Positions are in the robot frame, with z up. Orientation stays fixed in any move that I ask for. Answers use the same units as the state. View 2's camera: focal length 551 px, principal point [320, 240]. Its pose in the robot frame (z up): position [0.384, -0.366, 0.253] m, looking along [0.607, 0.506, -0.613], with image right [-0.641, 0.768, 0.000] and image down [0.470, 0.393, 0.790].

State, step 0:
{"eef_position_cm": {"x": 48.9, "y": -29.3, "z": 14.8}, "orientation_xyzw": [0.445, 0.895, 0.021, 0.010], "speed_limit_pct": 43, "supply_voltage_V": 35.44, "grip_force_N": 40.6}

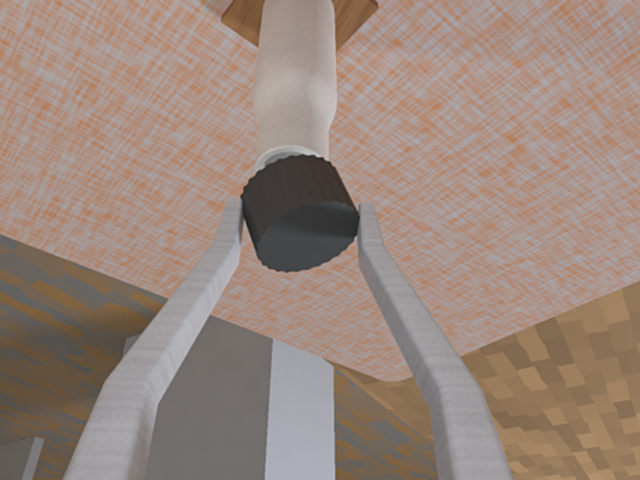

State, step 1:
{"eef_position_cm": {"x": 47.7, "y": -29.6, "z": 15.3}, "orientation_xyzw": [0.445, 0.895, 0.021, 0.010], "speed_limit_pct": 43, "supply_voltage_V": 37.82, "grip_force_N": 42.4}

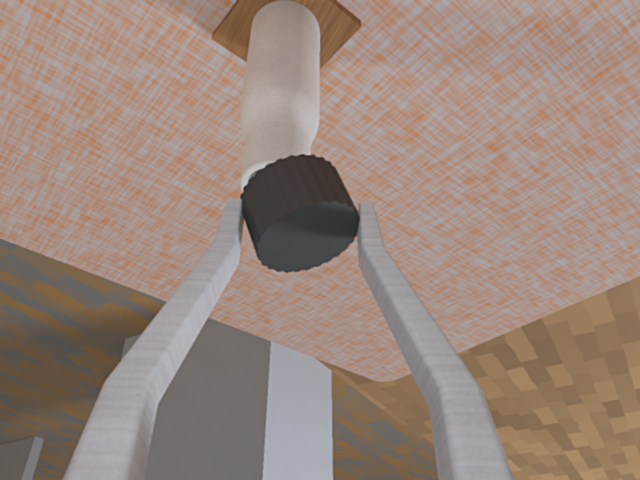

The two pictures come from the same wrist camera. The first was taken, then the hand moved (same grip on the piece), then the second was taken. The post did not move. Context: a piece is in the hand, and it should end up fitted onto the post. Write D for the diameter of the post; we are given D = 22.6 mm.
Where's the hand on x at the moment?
47.7
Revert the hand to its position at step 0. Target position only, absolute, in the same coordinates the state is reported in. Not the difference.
{"x": 48.9, "y": -29.3, "z": 14.8}
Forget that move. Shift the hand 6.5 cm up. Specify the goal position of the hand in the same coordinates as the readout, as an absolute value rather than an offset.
{"x": 47.7, "y": -29.6, "z": 21.8}
